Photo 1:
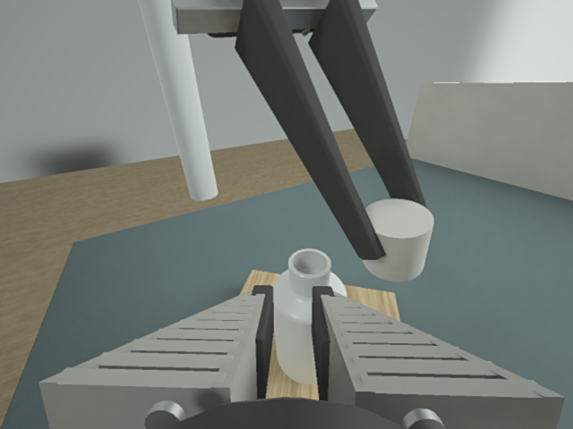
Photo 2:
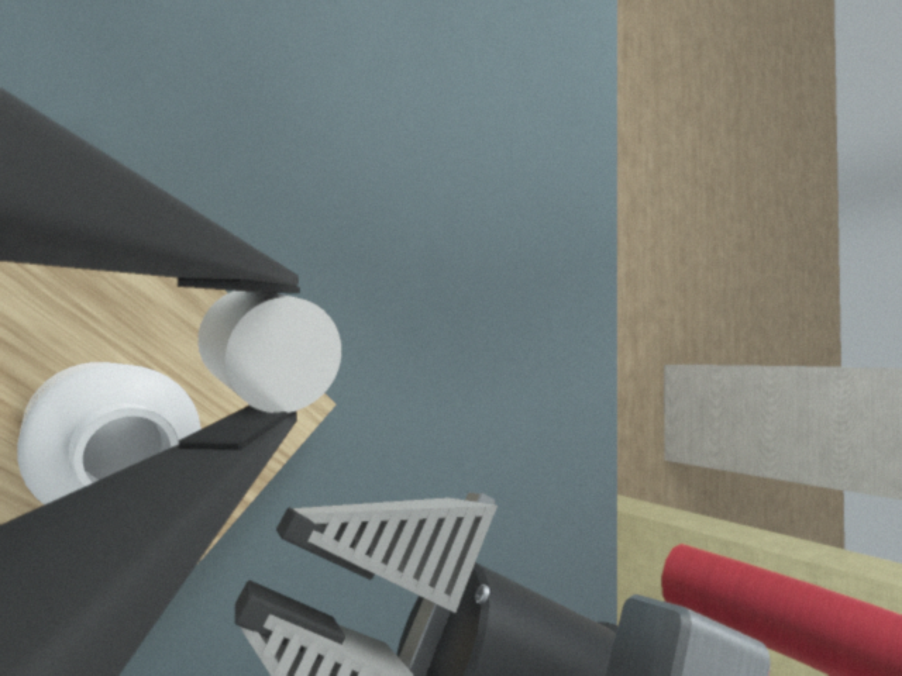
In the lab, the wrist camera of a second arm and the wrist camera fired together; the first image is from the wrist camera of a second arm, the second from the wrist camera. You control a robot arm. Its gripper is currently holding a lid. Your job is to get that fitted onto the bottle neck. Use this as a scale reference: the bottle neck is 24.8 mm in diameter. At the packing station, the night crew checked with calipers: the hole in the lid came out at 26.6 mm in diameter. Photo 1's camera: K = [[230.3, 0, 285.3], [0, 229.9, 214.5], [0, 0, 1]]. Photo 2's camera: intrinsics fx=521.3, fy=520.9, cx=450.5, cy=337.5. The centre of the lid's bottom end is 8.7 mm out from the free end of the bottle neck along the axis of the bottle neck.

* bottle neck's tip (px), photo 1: (309, 261)
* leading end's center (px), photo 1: (391, 259)
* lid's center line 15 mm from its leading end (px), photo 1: (393, 238)
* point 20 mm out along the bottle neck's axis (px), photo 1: (310, 233)
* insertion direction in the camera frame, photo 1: [0.03, 0.86, 0.50]
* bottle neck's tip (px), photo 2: (128, 454)
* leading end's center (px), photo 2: (252, 338)
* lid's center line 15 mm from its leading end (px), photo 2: (269, 347)
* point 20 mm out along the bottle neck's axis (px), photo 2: (140, 466)
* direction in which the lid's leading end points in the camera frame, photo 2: [-0.61, -0.15, 0.78]
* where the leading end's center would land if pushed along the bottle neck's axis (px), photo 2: (242, 339)
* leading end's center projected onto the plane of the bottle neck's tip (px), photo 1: (388, 271)

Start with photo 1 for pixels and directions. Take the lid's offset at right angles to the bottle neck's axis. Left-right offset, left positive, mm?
-43 mm

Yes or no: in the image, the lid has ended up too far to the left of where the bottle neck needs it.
No

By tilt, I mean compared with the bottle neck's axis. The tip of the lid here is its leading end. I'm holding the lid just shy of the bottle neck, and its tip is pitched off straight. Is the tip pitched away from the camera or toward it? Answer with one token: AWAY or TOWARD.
AWAY

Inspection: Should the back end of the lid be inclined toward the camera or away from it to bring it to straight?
The back end should be inclined 8° away from the camera.

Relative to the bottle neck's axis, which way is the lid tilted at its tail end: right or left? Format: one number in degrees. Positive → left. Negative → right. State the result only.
+7

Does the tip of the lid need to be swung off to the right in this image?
No.

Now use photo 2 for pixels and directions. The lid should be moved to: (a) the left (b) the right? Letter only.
a

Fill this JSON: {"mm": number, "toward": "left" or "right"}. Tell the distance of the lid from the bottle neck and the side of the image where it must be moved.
{"mm": 29, "toward": "left"}
